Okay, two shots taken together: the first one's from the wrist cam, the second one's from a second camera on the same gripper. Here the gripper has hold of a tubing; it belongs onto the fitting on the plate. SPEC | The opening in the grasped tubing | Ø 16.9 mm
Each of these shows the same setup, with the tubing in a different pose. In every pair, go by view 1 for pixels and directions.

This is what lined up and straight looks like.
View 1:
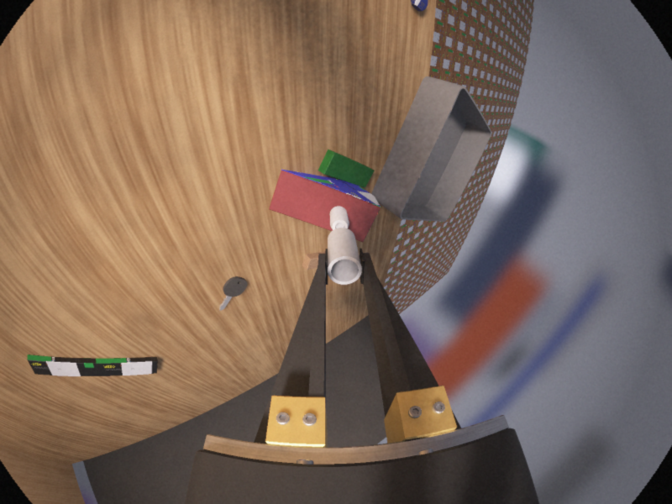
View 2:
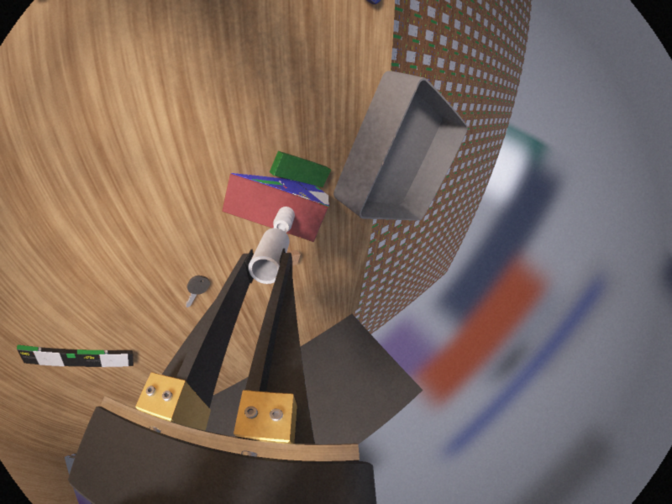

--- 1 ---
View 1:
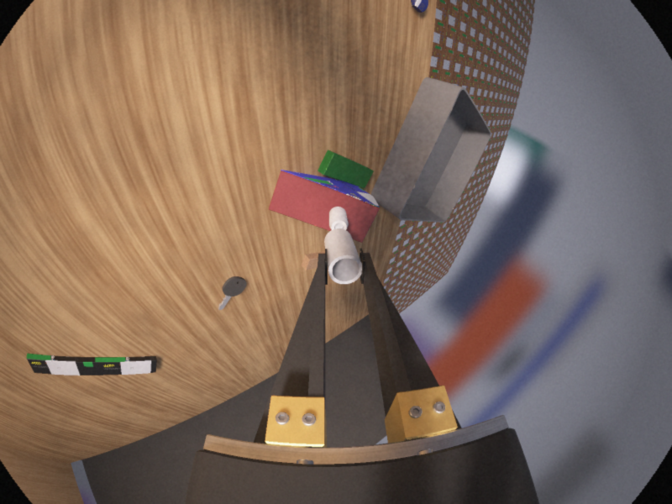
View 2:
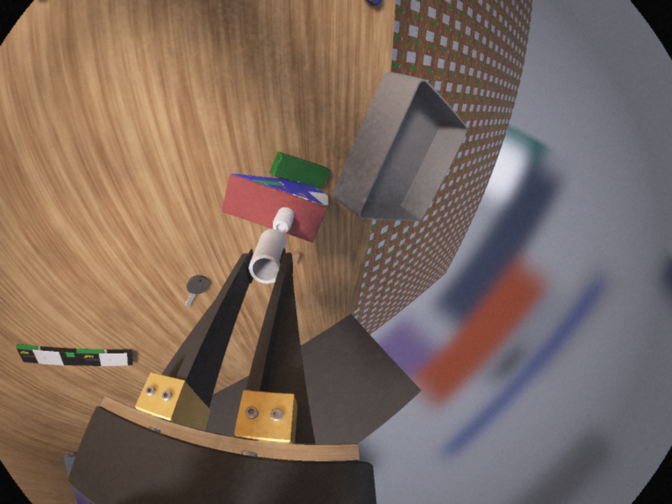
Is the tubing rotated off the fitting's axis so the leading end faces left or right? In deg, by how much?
left, 4°
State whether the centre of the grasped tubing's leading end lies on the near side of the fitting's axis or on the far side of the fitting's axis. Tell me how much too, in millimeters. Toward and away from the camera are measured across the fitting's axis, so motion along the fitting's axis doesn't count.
0.0 mm
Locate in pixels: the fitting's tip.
x=339, y=227
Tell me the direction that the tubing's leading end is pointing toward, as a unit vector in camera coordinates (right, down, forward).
[-0.09, -0.48, 0.87]

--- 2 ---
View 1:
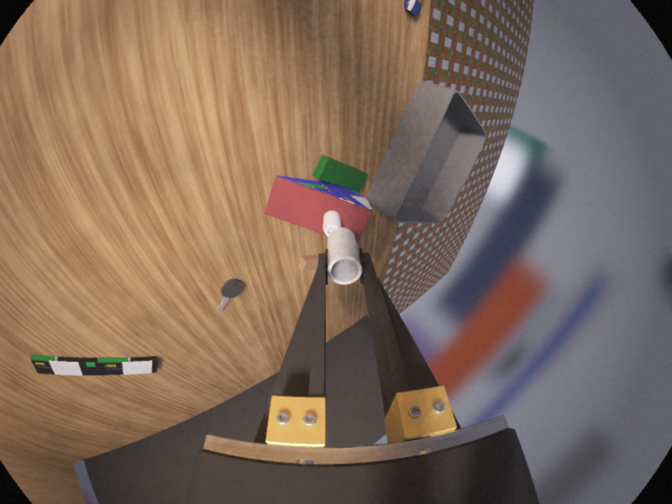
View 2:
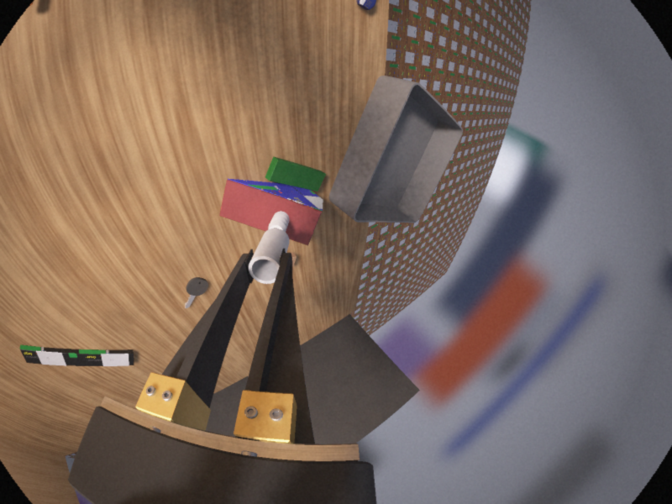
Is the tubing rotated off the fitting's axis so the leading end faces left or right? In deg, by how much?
0°
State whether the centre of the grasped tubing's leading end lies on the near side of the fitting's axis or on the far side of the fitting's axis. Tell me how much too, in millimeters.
near side, 5.7 mm
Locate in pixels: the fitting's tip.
x=332, y=231
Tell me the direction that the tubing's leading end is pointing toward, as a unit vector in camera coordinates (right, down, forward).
[-0.02, -0.51, 0.86]

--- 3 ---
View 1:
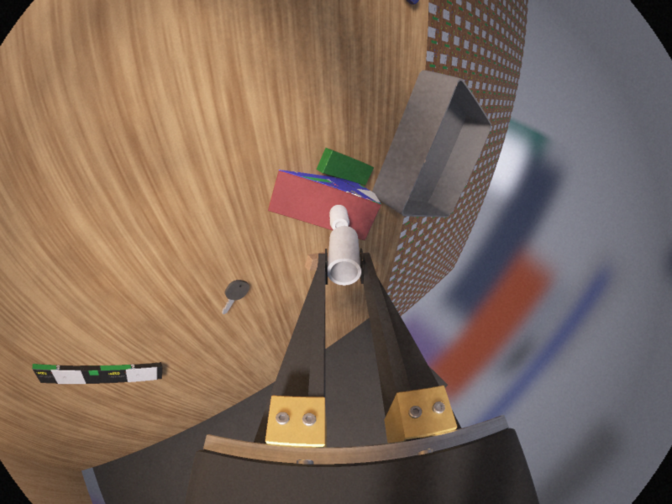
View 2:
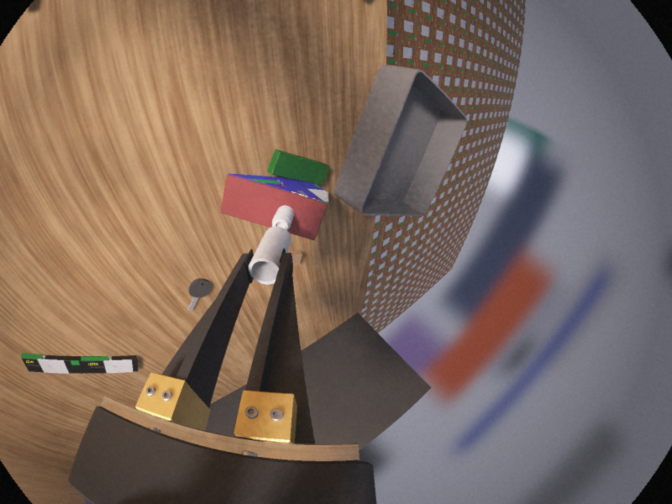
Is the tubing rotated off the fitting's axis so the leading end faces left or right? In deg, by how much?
right, 4°
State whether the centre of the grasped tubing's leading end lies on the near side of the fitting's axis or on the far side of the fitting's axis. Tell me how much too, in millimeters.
far side, 0.9 mm
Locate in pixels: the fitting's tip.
x=340, y=225
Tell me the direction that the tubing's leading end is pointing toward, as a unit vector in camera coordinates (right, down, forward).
[0.04, -0.57, 0.82]

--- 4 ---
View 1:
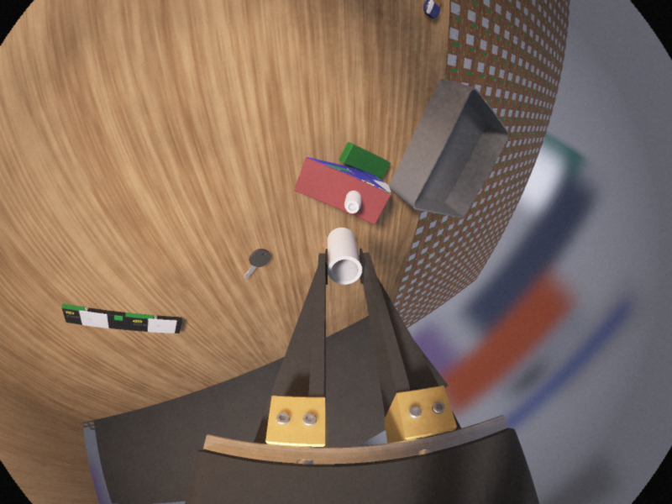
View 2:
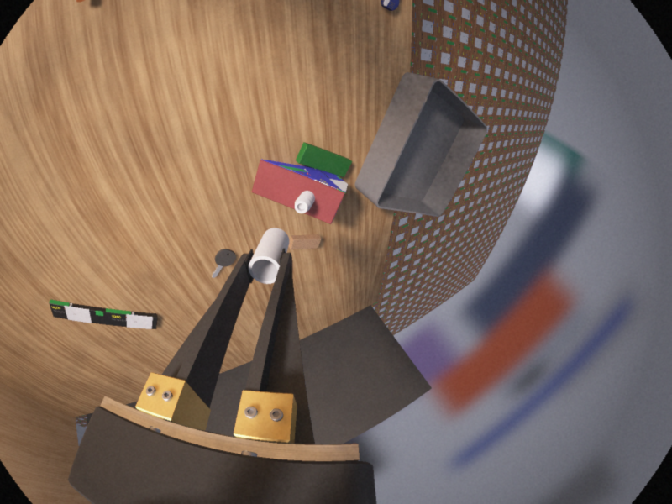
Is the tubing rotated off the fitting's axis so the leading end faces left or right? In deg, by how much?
left, 8°
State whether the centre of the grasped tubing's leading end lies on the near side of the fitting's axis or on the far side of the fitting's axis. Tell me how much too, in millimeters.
far side, 4.4 mm
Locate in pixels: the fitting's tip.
x=352, y=207
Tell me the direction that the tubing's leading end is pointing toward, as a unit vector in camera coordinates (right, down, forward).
[-0.02, -0.51, 0.86]

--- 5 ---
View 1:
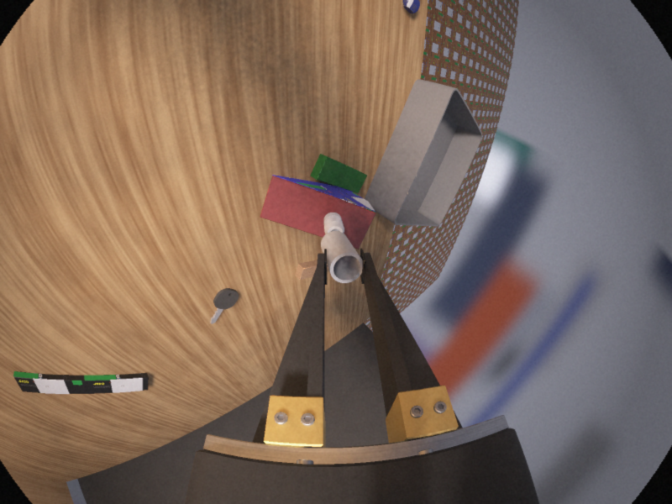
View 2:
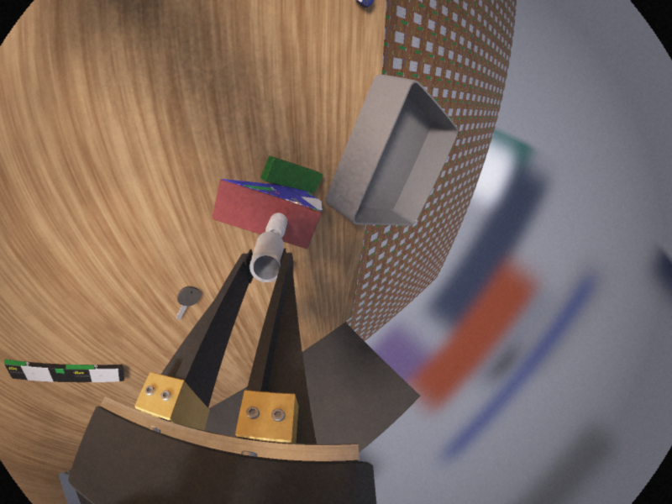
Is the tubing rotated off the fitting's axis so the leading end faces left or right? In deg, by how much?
left, 7°
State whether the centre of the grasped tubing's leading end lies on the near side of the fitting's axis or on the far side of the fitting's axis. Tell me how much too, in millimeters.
far side, 2.1 mm
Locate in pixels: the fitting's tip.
x=335, y=233
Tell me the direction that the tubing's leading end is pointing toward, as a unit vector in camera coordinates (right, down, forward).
[-0.18, -0.40, 0.90]
